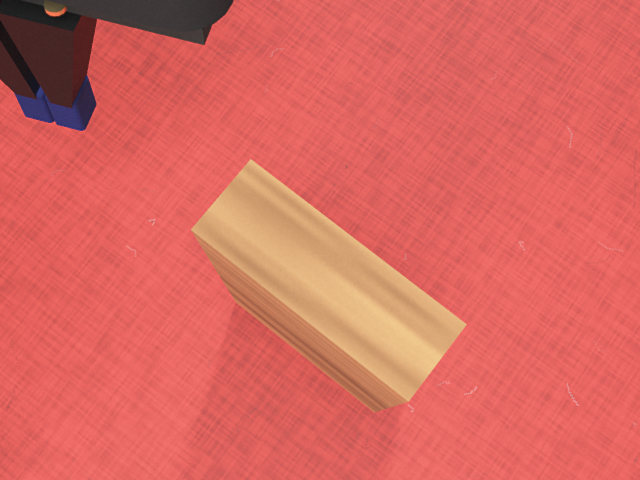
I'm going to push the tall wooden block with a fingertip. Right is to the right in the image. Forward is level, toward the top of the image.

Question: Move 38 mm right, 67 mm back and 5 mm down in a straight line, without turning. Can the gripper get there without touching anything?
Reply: No.
